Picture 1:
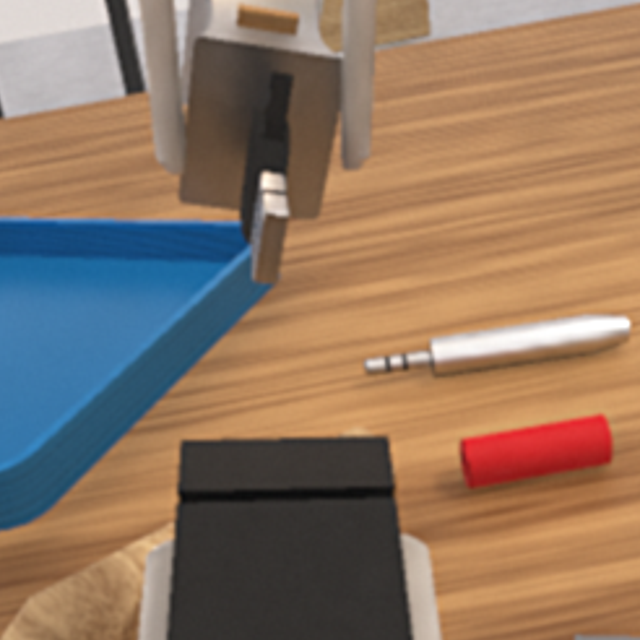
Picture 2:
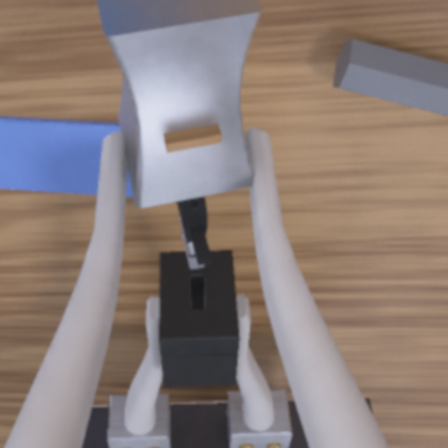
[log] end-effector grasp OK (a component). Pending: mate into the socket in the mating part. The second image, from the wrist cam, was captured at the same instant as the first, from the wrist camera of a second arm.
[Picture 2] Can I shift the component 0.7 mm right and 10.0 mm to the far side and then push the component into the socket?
Not yet. Swing the component's tail end 2° right, pivoting on its tip. Roll it 10° clockwise, as seen from its tail end. Then make that move, and push it straight in.
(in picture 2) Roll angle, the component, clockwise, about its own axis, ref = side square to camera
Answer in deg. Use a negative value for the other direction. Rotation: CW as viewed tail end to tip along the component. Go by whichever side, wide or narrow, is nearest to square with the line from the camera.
-8
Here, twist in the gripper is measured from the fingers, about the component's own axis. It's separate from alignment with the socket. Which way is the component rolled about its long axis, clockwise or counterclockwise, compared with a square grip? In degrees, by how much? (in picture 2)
10° counterclockwise
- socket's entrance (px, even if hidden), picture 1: [287, 533]
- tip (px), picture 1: [270, 249]
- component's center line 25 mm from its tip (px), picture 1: [260, 135]
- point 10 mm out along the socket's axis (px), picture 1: [285, 458]
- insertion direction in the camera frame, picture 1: [0.04, 0.73, -0.68]
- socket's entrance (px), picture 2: [197, 292]
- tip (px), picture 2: [193, 250]
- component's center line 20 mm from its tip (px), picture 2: [186, 171]
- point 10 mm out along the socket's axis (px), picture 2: [197, 266]
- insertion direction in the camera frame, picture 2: [0.01, 0.69, 0.73]
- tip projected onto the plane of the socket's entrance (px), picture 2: [194, 334]
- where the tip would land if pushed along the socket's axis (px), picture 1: [273, 445]
